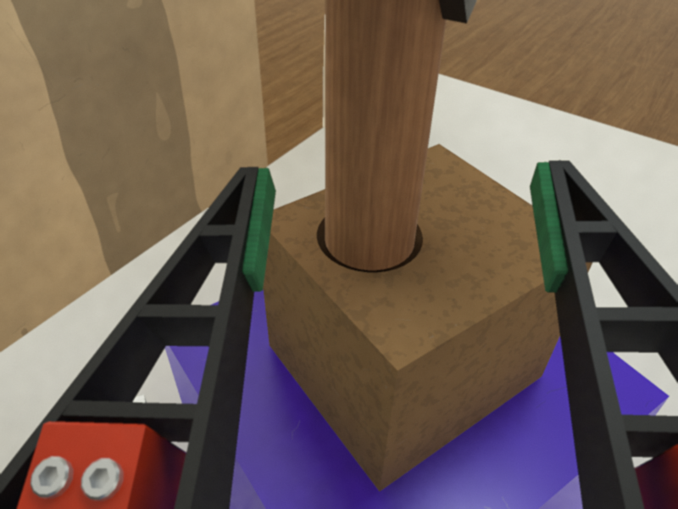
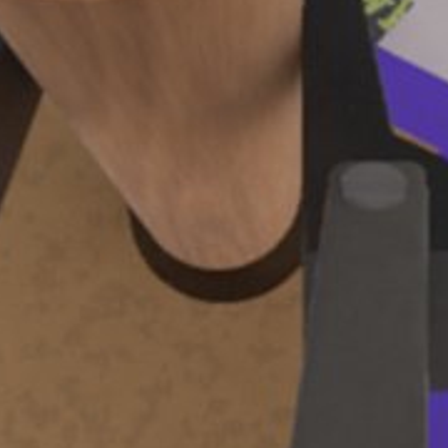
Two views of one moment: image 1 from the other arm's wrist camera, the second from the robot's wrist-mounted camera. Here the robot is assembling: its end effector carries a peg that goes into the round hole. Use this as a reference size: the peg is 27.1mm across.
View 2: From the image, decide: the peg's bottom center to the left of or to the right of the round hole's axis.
left
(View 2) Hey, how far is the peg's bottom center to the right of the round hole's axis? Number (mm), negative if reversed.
-1.1
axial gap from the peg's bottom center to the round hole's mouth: 0.9 mm
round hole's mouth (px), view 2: (226, 201)
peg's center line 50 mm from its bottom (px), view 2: (194, 106)
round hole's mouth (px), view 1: (369, 235)
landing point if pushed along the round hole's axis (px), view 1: (369, 241)
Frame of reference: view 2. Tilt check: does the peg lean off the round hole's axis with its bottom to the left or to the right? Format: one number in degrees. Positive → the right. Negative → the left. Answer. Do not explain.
0
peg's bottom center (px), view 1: (369, 238)
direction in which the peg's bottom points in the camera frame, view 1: [-0.02, 0.73, 0.68]
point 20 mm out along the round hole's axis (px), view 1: (373, 181)
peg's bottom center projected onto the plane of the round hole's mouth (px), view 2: (220, 186)
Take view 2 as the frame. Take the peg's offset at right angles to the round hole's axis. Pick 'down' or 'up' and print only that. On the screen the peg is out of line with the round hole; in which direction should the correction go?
down
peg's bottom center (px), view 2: (219, 185)
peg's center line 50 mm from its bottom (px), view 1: (380, 84)
